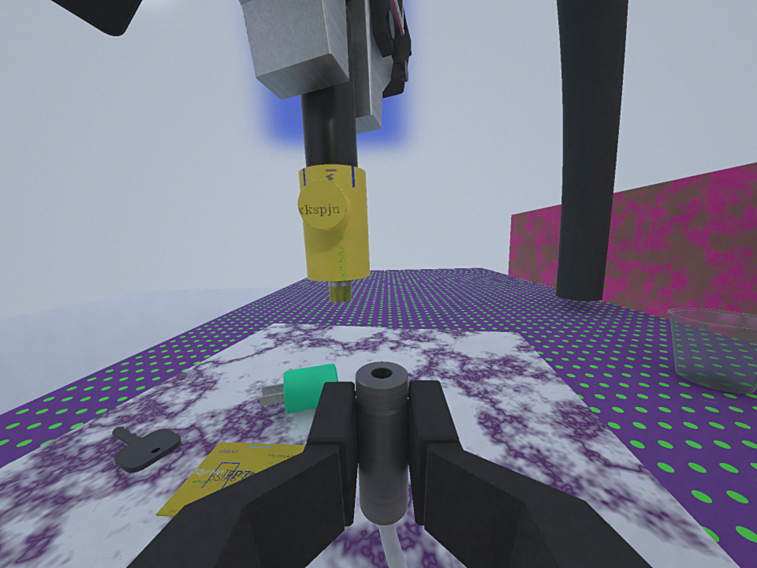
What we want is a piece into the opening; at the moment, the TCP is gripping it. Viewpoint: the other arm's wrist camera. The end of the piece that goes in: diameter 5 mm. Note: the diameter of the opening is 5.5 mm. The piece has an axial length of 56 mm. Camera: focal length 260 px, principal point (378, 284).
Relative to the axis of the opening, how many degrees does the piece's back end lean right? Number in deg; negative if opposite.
-1
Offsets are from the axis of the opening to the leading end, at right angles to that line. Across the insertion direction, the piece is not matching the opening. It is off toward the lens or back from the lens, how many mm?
Toward the lens, 7 mm.
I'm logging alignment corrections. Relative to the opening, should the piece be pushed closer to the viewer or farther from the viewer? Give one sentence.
It should be pushed farther from the viewer.
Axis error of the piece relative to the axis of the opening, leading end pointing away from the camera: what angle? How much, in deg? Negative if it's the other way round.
1
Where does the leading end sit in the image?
(340, 299)
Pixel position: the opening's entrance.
(381, 372)
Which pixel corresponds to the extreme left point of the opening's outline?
(371, 373)
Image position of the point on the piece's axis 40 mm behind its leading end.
(328, 106)
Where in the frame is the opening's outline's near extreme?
(382, 378)
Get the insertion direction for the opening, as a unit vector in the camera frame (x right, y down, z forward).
[0.02, 0.99, 0.16]
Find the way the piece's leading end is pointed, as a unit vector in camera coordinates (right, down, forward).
[0.04, 0.98, 0.17]
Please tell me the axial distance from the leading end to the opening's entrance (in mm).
22 mm
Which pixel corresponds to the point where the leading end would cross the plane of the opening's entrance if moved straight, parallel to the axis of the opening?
(344, 388)
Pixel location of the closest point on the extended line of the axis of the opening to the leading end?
(380, 293)
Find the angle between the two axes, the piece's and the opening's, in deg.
1°
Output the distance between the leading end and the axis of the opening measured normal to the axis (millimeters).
12 mm
